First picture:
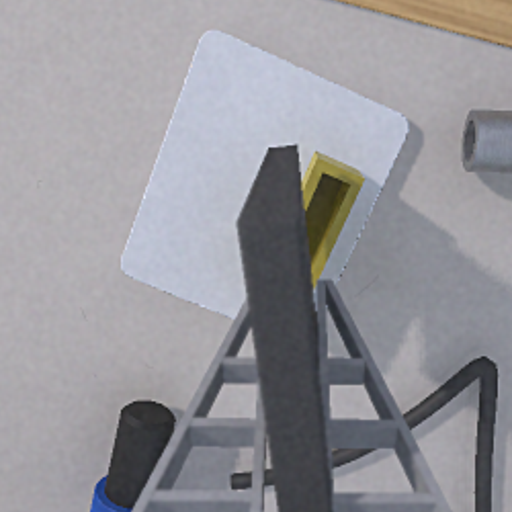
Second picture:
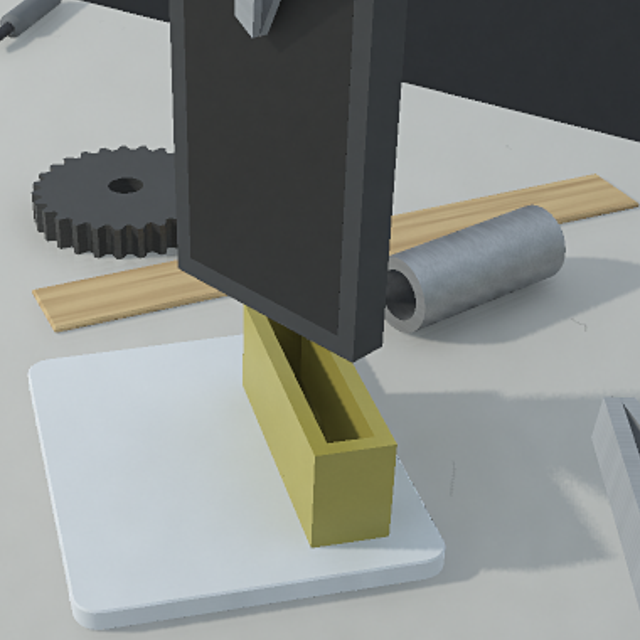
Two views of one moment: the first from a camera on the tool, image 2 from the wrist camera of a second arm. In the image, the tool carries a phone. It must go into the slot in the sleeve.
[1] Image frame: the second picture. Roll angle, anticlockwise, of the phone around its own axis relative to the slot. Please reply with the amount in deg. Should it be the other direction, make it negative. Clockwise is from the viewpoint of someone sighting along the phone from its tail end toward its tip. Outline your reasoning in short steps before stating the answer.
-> Across its tip, its midline runs from (262, 314) to (287, 302)
Matched to the slot, that would run from (258, 310) to (291, 306)
So it's rolled about 30° anticlockwise
Answer: 30
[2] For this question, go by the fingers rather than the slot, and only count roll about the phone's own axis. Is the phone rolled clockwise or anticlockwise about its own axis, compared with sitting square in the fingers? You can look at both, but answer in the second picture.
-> anticlockwise
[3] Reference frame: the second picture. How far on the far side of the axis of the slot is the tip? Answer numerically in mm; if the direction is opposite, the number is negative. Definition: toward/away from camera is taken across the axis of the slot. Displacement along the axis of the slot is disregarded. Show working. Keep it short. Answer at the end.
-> The second picture: tip at (275, 308), slot at (314, 366)
The first picture: tip at (293, 232), slot at (303, 253)
Let g be the gap along the axis, d the offset away from the second picture's camera, and s the offset to the right in the second picture
s ≈ -8.5 mm
In the second picture it looks 11.9 mm out along the axis: 0.83 g + 0.55 d + 0.01 s = 11.9
In the first picture it looks -6.7 mm out along the axis: 0.24 g - 0.71 d + 0.66 s = -6.7
Solving: g = 11.0 mm, d = 5.2 mm
Answer: 5.2
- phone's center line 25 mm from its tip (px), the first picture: (292, 251)
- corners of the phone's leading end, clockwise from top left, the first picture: (271, 149), (295, 147), (313, 308), (291, 311)
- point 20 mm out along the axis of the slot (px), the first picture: (303, 270)
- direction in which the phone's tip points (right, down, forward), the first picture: [0.01, -0.32, 0.95]
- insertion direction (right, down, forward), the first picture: [0.01, -0.32, 0.95]
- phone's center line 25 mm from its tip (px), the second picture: (276, 200)
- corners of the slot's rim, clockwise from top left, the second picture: (261, 306), (302, 301), (374, 436), (327, 443)
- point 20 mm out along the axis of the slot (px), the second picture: (317, 284)
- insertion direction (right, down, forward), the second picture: [0.03, 0.80, 0.60]
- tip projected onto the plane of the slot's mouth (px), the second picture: (274, 352)
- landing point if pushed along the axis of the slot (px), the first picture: (293, 225)
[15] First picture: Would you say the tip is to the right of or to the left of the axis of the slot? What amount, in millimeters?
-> left, 3.3 mm
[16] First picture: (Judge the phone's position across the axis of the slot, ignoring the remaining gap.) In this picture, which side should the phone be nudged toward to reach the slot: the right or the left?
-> It should be nudged toward the right.
